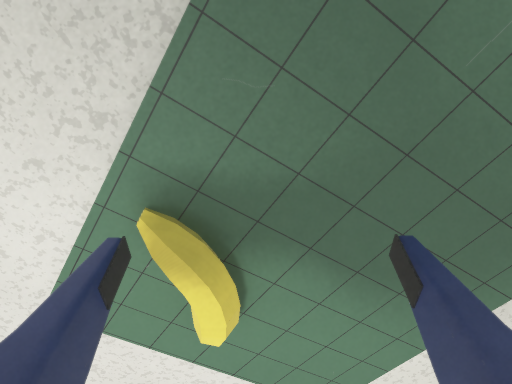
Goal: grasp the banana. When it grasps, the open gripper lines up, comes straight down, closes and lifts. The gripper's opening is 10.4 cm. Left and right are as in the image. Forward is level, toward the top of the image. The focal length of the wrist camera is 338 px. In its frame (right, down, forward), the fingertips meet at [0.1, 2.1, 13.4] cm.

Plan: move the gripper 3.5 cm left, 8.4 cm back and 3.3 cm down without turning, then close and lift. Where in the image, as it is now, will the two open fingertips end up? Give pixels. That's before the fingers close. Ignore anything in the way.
[117, 308] and [286, 307]

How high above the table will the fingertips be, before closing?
0.7 cm

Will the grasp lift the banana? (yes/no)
yes

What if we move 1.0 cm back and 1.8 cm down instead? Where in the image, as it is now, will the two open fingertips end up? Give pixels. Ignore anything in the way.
[145, 234] and [373, 232]

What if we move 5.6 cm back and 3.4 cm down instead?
[168, 276] and [349, 275]

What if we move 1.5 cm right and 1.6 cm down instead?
[174, 220] and [414, 218]

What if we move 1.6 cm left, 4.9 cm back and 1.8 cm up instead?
[103, 357] and [342, 356]

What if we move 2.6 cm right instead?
[194, 246] and [457, 244]

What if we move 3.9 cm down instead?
[153, 190] and [365, 188]
